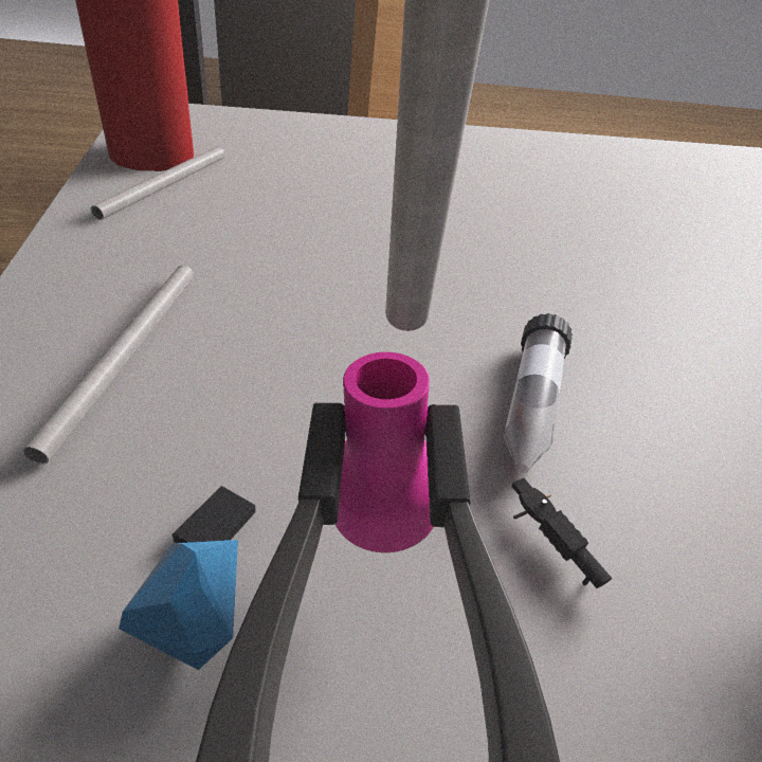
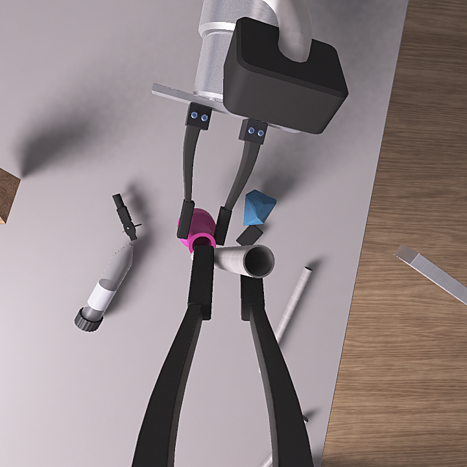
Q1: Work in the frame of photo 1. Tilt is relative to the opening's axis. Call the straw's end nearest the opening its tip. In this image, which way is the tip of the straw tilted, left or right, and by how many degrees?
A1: Left, 2 degrees

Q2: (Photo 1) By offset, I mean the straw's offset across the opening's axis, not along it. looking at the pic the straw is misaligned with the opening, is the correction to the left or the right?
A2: to the left

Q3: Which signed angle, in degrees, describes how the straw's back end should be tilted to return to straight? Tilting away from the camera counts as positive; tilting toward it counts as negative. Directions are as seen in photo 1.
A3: +21°

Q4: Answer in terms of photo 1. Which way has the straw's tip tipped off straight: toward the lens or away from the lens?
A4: Away from the lens, by 21°.

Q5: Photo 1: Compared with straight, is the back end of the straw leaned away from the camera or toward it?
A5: Toward the camera

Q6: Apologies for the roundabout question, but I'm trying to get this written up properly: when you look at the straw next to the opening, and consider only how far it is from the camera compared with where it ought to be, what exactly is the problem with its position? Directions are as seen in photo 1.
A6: It's too far from the camera

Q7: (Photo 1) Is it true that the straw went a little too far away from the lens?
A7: Yes
